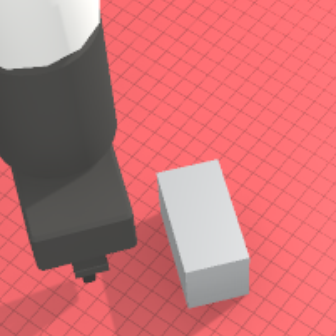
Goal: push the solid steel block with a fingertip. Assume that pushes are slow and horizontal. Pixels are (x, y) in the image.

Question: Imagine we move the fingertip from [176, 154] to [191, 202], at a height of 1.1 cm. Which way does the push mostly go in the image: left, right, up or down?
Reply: down

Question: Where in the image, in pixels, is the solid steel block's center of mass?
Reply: [203, 234]

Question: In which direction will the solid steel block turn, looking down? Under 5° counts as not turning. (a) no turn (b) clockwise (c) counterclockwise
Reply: a
